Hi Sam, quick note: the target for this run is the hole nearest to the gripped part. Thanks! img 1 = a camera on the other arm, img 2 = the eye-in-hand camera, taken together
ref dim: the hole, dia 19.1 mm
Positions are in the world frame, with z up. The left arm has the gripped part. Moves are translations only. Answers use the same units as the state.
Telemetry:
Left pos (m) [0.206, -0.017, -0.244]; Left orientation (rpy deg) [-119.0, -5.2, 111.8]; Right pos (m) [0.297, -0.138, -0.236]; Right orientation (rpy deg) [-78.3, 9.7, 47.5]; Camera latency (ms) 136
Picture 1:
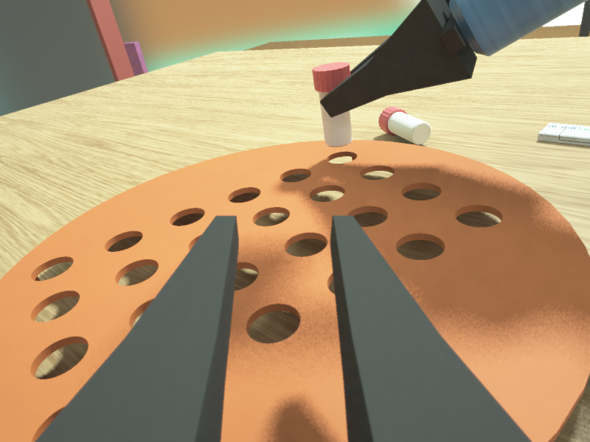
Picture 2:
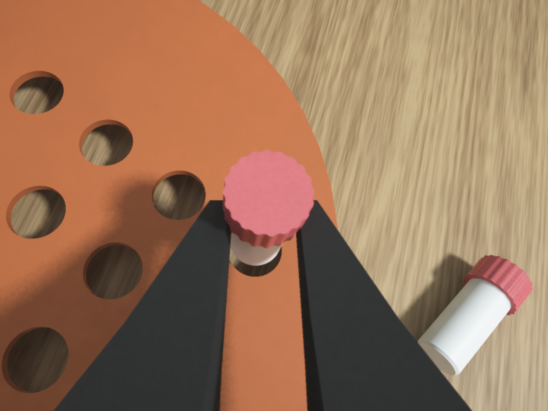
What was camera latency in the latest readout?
136 ms
